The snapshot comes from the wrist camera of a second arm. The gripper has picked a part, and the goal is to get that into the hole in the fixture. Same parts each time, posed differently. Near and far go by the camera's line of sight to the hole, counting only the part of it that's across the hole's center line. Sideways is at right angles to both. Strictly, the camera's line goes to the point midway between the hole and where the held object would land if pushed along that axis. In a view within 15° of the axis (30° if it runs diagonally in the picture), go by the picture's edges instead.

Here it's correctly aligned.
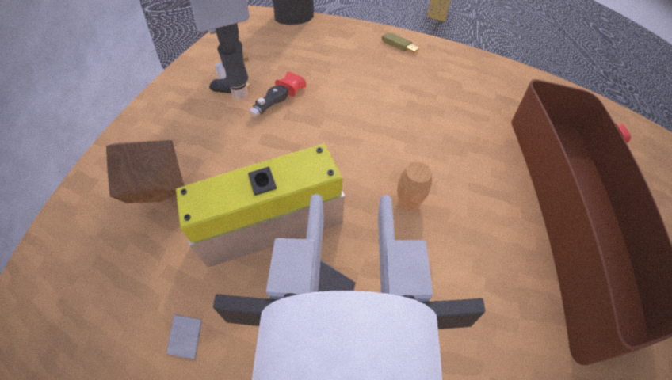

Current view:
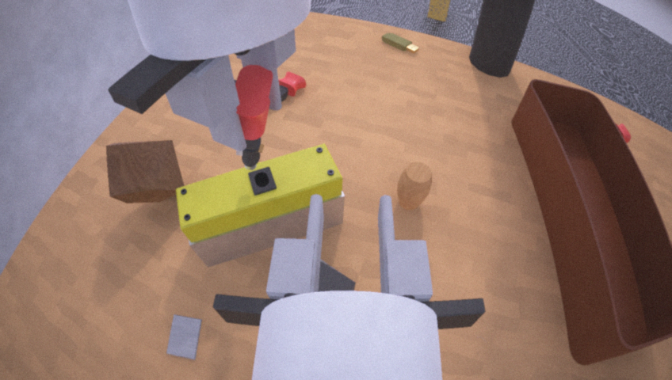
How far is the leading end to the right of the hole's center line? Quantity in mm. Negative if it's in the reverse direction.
-3.4

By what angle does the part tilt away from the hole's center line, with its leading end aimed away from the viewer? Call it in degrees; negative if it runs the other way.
15

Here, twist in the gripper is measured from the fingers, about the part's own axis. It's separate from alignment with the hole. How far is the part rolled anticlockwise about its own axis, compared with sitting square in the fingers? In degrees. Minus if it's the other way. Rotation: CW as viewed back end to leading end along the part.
26

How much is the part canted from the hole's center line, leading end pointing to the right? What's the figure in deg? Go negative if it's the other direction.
-8
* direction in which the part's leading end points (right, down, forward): [-0.23, 0.41, 0.88]
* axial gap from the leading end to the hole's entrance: 11.9 mm

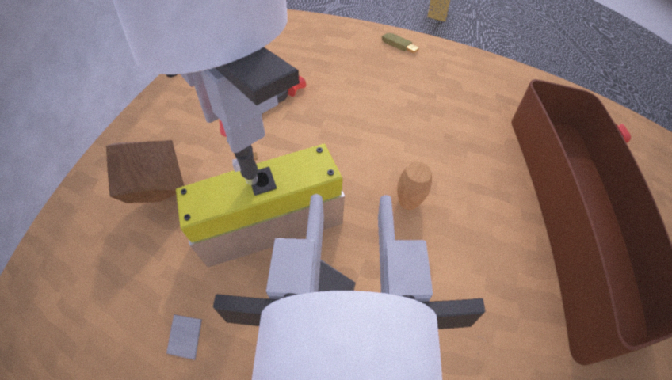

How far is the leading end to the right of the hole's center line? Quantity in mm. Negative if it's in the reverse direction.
-5.5

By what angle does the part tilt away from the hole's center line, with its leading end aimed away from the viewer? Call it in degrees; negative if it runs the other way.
-1

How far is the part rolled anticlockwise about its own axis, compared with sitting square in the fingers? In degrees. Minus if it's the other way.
-25

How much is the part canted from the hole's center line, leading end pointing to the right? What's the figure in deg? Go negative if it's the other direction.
0
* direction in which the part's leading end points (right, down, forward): [-0.01, 0.62, 0.79]
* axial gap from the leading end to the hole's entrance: 3.1 mm

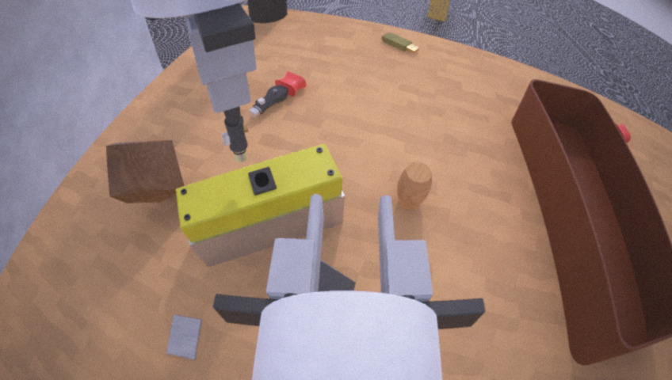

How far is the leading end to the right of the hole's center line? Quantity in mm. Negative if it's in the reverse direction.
-7.8

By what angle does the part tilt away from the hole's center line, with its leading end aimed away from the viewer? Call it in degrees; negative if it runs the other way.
-12

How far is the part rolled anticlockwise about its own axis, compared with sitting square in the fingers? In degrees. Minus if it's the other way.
-7

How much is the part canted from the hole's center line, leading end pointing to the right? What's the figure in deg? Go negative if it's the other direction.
-4
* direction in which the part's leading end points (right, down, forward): [-0.01, 0.76, 0.65]
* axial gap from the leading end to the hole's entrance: 16.9 mm
